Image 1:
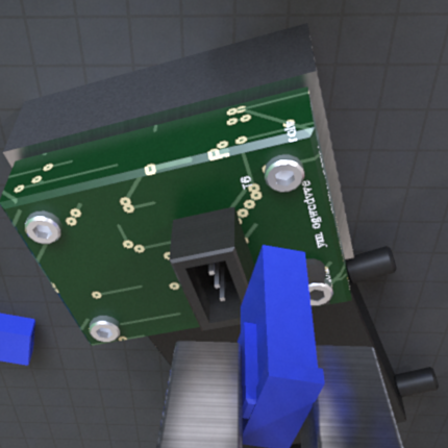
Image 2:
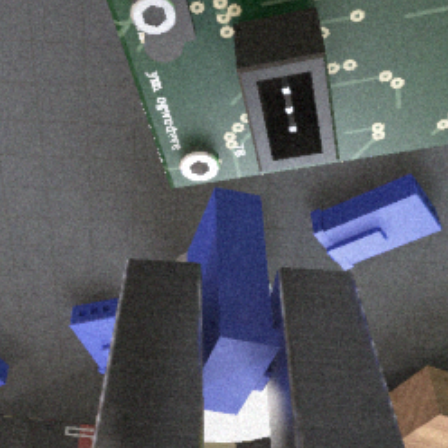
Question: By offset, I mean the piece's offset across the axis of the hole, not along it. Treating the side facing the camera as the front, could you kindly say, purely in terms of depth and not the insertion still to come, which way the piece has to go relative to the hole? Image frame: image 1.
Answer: Toward the back
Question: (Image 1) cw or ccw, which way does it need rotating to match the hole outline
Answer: ccw
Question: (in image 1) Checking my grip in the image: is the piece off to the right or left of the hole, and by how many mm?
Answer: Right, 7.7 mm
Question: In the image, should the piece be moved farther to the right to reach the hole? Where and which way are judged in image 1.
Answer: No
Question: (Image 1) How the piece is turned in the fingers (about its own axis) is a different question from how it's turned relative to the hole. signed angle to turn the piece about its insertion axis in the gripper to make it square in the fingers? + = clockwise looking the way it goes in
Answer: -11°
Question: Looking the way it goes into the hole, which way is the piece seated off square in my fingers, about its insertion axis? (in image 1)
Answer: Clockwise
